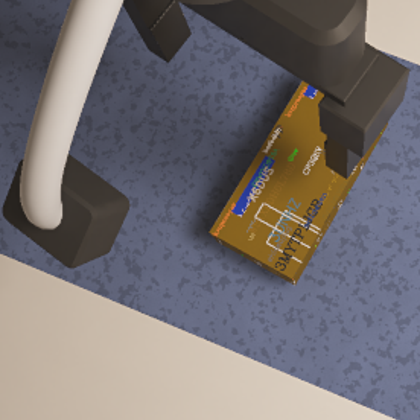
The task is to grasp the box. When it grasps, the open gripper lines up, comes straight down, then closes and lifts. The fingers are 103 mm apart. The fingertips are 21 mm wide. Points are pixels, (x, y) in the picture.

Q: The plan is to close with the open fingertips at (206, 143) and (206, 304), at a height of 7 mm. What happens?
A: It slips out as the fingers close.
